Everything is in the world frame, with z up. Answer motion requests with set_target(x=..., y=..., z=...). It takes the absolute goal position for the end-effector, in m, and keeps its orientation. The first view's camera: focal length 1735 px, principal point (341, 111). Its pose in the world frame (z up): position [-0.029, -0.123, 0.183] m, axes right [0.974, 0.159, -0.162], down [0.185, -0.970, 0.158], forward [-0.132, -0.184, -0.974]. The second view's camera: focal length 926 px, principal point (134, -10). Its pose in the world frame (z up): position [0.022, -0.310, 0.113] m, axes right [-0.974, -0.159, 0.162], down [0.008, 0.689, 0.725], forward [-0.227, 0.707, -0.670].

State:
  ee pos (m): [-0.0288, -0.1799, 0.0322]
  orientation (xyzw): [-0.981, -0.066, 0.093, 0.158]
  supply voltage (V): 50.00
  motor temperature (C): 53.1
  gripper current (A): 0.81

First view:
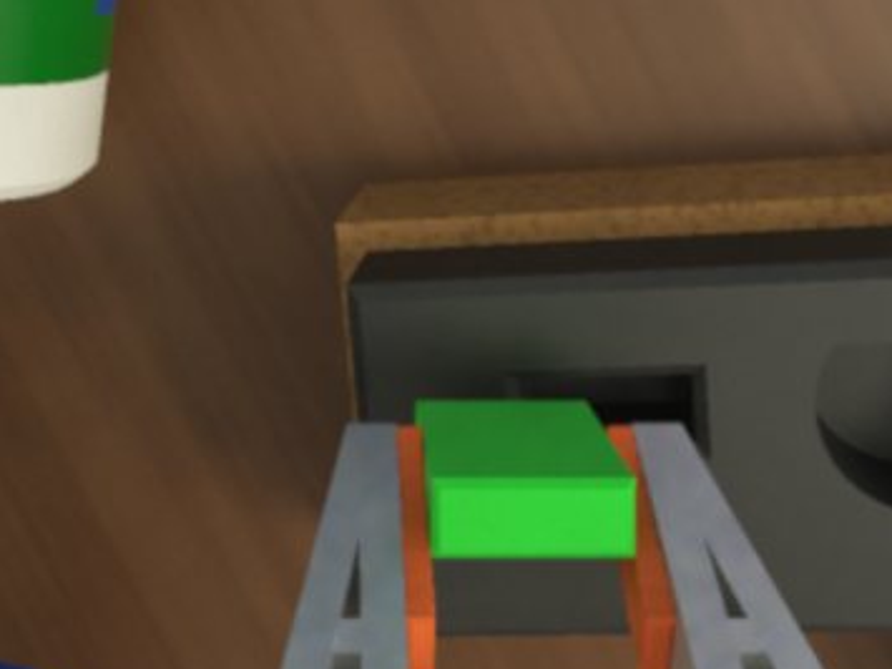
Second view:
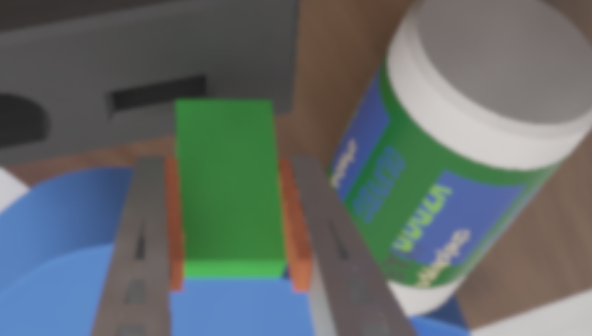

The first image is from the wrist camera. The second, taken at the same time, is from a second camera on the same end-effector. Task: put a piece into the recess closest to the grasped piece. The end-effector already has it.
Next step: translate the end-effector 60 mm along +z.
set_target(x=-0.0288, y=-0.1799, z=0.0922)

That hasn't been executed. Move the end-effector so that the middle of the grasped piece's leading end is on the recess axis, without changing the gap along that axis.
set_target(x=-0.0188, y=-0.1774, z=0.0322)
